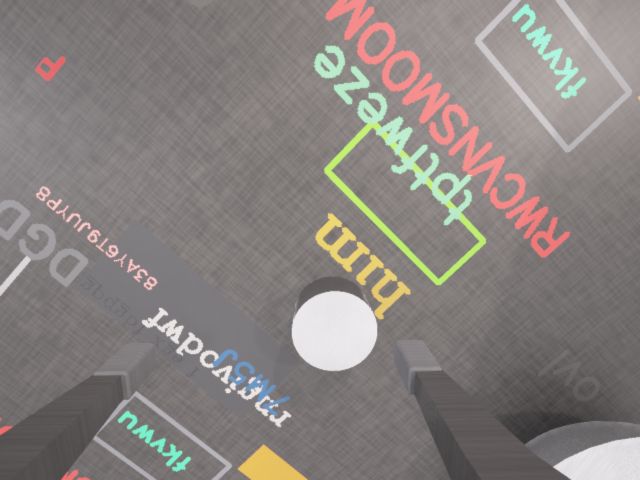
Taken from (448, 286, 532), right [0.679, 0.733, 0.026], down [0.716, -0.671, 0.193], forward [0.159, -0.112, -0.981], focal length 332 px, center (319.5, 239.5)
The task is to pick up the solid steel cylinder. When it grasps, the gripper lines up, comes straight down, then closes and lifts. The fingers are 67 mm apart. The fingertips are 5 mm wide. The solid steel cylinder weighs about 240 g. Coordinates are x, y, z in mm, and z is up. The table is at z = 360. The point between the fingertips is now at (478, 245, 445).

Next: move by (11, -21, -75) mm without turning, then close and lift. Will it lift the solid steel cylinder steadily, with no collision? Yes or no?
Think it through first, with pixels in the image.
Open fingertips: (211, 316) and (342, 315)
Their height above the table: 11 mm
Way in: a finger hits the solid steel cylinder at (360, 320).
Answer: No
